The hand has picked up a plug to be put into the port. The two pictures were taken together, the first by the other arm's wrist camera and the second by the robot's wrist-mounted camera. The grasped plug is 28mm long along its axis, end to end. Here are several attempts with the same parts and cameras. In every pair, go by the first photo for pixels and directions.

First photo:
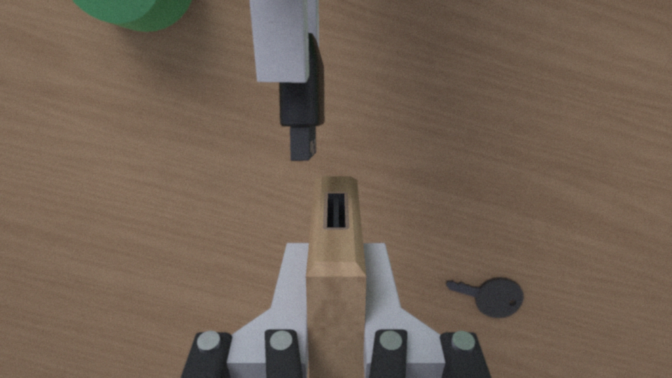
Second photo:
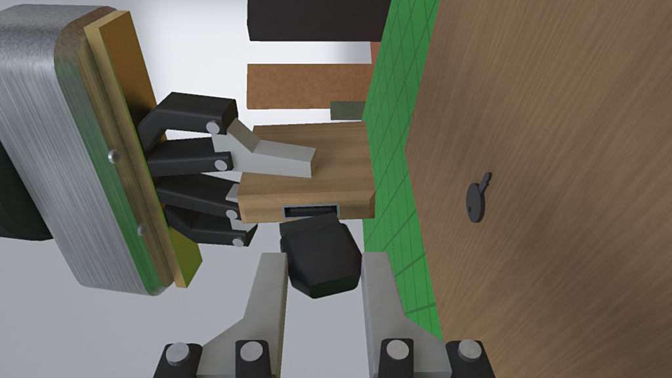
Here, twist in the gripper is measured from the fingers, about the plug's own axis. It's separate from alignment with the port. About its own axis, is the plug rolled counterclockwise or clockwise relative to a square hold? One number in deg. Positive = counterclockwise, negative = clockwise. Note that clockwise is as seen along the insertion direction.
0
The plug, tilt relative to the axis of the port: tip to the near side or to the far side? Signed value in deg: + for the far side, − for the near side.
-17
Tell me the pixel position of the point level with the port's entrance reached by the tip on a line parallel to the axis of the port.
[306, 209]
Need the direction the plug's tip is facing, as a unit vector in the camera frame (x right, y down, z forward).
[0.01, 0.99, 0.17]

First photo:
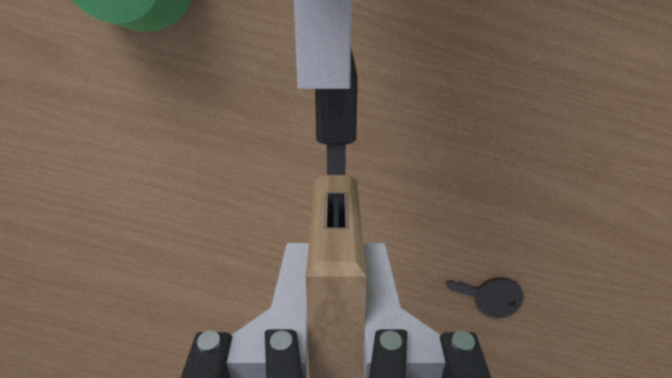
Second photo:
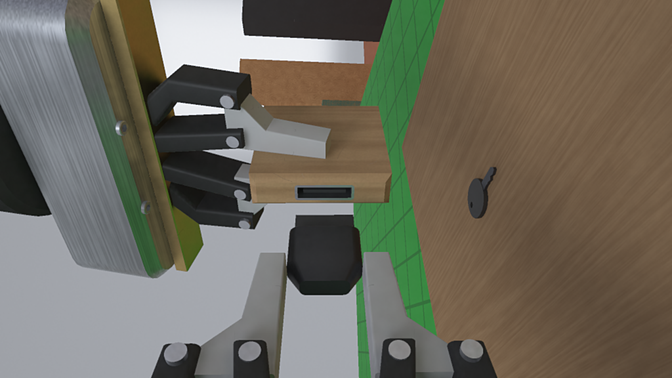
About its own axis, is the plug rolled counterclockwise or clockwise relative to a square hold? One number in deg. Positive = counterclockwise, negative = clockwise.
0
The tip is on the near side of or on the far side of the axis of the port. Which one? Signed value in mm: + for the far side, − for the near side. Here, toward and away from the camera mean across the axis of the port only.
0.0
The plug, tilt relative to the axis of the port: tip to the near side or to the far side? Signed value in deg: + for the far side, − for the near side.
0
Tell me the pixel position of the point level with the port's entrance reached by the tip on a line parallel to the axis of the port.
[336, 209]
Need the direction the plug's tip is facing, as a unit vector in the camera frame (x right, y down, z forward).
[0.00, 0.90, 0.44]

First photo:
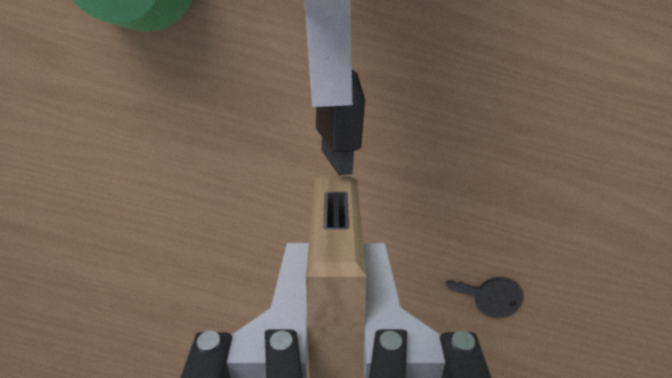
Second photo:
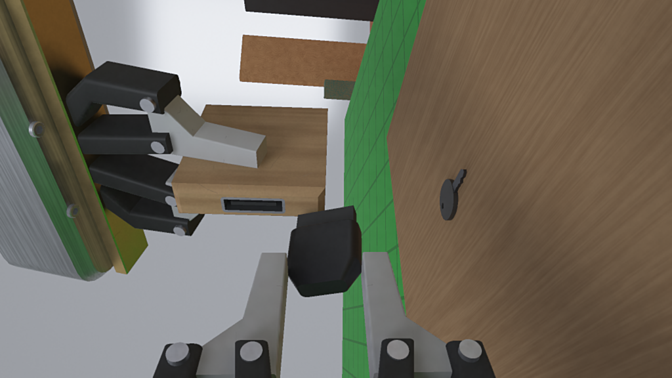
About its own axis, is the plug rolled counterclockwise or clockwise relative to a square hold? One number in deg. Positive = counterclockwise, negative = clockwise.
16
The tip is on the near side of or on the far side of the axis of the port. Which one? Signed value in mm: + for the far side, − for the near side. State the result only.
23.2
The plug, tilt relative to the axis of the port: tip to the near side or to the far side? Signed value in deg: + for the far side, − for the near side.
1
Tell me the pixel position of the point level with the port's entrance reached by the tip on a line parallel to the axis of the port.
[336, 171]
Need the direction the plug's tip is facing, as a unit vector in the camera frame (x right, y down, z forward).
[-0.05, 0.88, 0.47]

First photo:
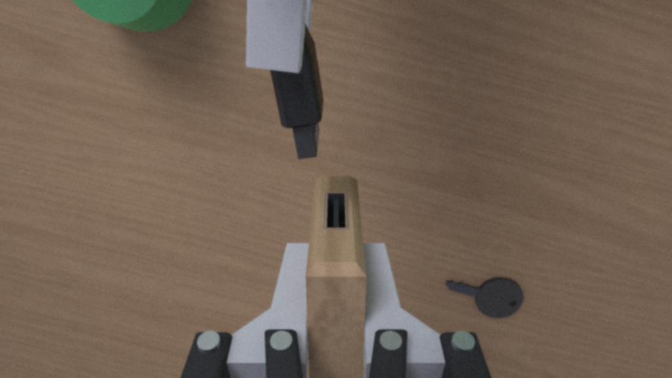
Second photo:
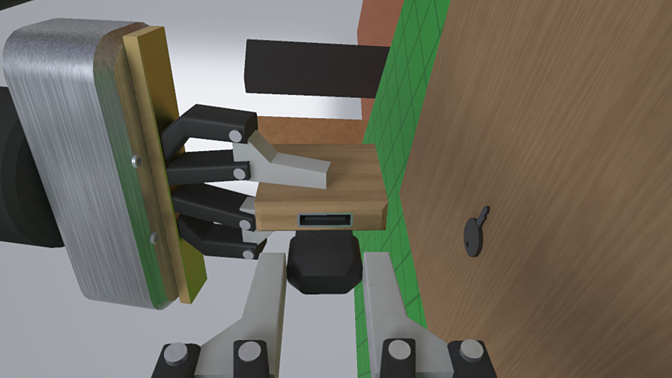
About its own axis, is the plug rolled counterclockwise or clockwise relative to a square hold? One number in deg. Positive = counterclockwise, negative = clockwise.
0
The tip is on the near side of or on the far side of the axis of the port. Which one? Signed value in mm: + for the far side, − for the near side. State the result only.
-0.2
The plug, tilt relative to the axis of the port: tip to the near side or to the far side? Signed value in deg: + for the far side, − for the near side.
0
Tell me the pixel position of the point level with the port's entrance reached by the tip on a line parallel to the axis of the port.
[311, 210]
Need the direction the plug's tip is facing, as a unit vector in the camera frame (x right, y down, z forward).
[0.14, 0.89, 0.44]

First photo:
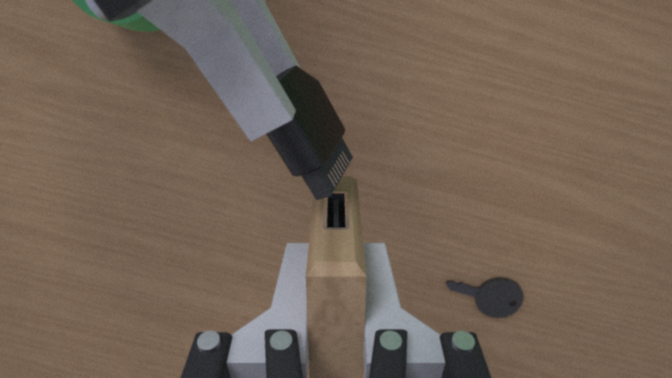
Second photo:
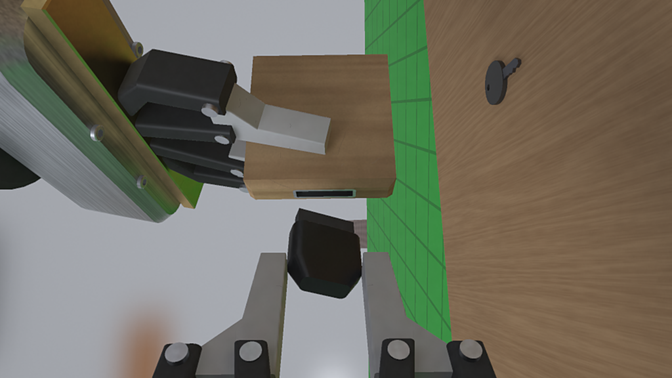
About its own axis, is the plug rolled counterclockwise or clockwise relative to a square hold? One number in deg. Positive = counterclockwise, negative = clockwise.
-19
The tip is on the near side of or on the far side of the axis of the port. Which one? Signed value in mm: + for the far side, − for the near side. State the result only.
0.0
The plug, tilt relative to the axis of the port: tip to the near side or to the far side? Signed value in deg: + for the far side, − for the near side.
-1
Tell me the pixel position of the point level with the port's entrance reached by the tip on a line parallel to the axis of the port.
[336, 209]
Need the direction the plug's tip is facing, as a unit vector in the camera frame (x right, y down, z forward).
[0.47, 0.80, 0.38]

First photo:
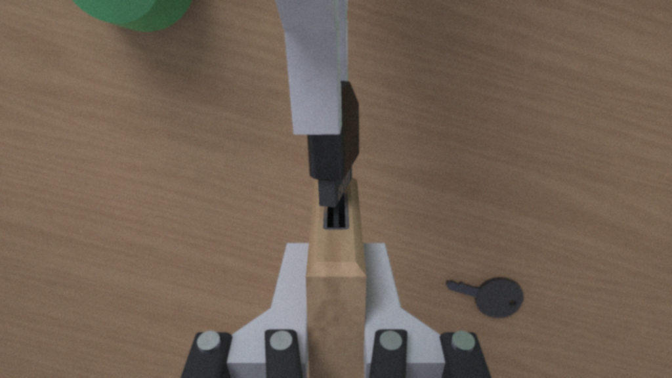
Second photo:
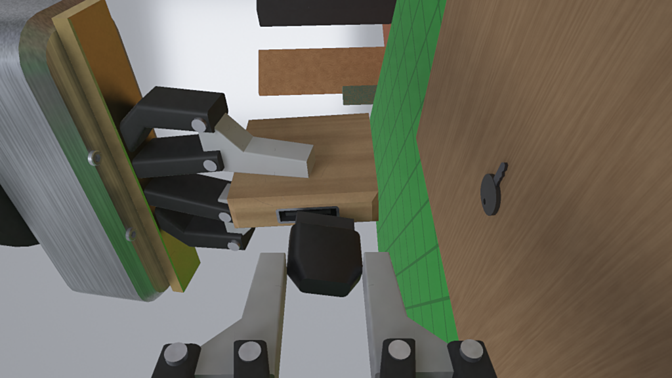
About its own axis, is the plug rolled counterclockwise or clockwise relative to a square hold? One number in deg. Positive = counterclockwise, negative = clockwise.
-11
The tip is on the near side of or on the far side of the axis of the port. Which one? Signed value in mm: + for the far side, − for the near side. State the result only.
5.3
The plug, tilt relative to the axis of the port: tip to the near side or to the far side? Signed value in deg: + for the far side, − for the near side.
-1
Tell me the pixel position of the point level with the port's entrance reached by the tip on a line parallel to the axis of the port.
[336, 199]
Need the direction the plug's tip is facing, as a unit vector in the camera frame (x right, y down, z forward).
[0.03, 0.90, 0.43]
